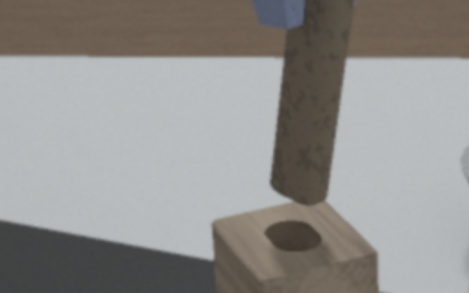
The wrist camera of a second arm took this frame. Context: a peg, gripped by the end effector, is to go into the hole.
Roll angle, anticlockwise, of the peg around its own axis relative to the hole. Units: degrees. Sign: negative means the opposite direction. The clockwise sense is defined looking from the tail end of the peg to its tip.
31
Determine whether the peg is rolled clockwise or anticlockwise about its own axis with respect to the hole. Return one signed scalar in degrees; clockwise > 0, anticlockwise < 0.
-31
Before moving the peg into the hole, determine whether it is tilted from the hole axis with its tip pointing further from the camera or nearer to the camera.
Further
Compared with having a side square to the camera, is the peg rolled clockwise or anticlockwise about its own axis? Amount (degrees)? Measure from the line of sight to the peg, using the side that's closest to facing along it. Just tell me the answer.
Clockwise, 32°
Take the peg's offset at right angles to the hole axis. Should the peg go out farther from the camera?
No
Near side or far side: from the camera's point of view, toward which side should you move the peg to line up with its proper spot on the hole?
Near side
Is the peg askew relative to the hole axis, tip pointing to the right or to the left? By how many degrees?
Left, 8°
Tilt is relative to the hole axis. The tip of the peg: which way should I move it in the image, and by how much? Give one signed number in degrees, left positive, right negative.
-8°
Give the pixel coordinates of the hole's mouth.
x=293, y=235
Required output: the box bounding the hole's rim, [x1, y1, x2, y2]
[264, 220, 322, 252]
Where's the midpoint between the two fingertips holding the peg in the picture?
x=308, y=15
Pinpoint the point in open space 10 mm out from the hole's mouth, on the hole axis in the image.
x=290, y=181
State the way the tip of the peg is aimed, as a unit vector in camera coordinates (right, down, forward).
[-0.16, 0.82, 0.55]
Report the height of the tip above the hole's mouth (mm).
7 mm
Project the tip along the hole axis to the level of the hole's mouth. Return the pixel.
x=300, y=230
